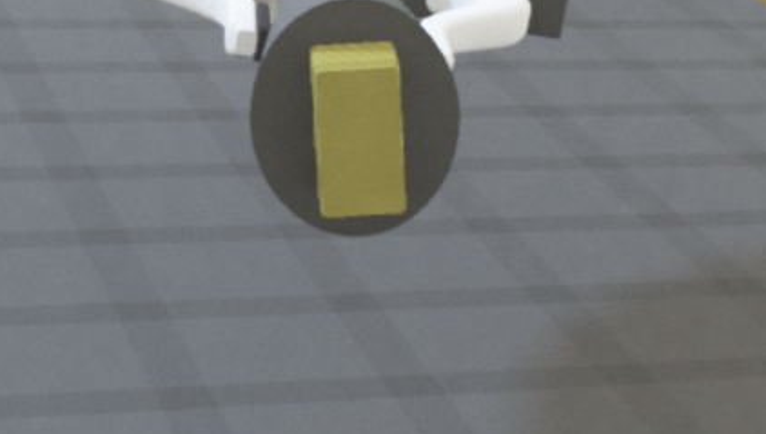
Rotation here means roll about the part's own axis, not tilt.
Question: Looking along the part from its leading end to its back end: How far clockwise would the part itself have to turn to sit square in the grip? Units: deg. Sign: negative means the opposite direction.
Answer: 12.4
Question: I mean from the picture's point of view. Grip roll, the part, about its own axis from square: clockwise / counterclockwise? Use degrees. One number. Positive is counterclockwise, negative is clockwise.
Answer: 12.4
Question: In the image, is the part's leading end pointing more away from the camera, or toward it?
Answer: Toward
